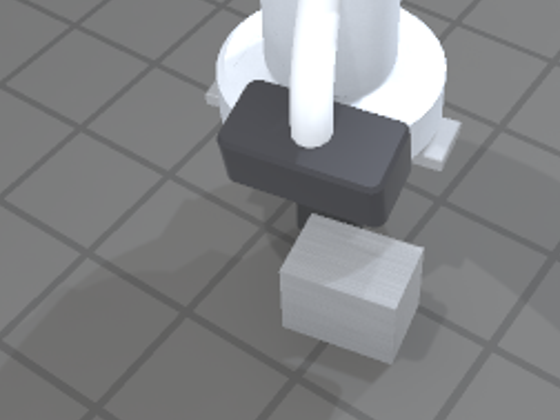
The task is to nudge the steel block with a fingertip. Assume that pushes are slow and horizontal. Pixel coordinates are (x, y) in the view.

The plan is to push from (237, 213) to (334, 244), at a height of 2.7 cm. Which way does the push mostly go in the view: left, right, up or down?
right

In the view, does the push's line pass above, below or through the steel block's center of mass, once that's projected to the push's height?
Above it

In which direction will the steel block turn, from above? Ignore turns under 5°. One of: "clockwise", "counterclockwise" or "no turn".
clockwise
